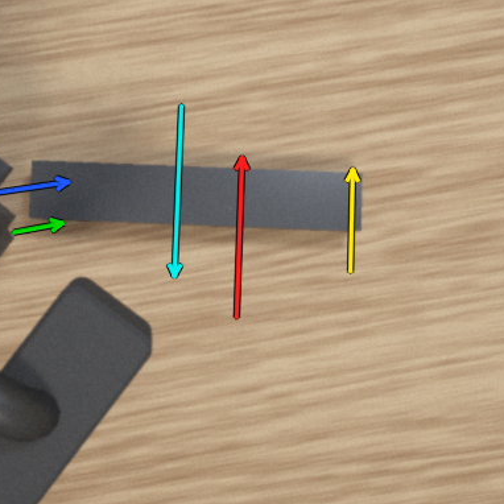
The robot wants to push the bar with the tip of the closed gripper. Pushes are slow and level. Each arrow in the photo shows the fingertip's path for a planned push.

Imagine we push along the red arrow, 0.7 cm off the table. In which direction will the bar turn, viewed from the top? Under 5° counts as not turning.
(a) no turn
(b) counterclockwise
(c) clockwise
b
